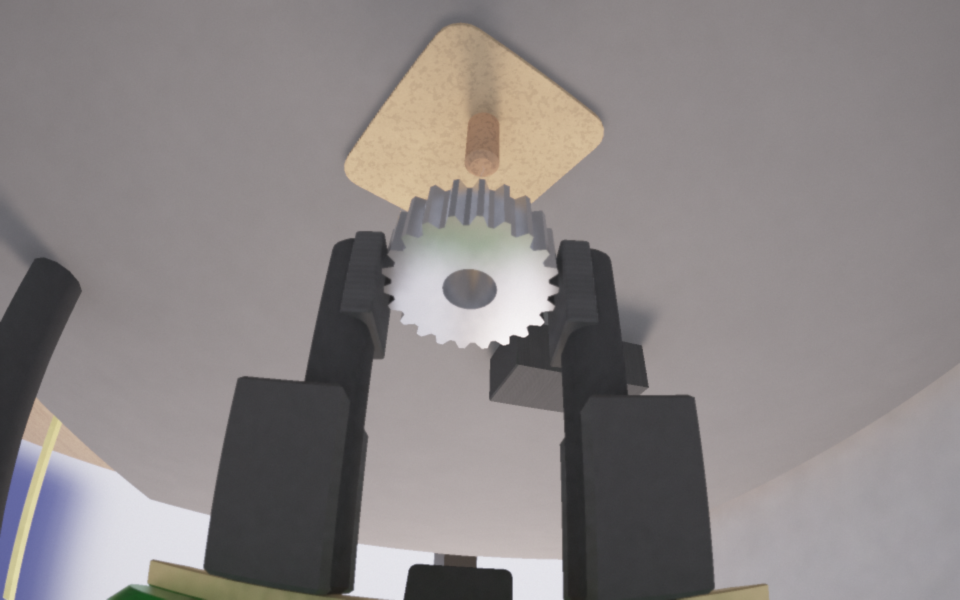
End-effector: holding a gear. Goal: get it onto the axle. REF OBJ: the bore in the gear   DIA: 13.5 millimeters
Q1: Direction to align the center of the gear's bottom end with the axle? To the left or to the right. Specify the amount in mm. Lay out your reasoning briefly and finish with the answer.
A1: Leading end at [472, 249], axle at [481, 167]
Gap along the axis ≈ 34.8 mm
Pushed straight on, it lands at [477, 168]
Its miss has a component of 4.6 px to the left
Scale that way ≈ 3.18 px/mm
Offset = 4.6 / 3.18 = 1.4 mm
Answer: right, 1.4 mm
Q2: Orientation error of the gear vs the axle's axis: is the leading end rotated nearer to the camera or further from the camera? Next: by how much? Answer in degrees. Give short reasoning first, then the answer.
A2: If it were straight, the gear would be seen about 47° from end-on
It's seen about 38° from end-on
Its back end leans 47 - 38 = 9° nearer to the camera, so its leading end points further from the camera
Answer: further, 9°
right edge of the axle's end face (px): [493, 167]
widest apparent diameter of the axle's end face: 23 px
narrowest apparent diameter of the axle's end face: 18 px
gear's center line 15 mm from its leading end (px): [469, 286]
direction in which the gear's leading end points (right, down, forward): [0.03, -0.69, 0.72]
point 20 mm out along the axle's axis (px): [479, 209]
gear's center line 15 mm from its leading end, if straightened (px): [470, 293]
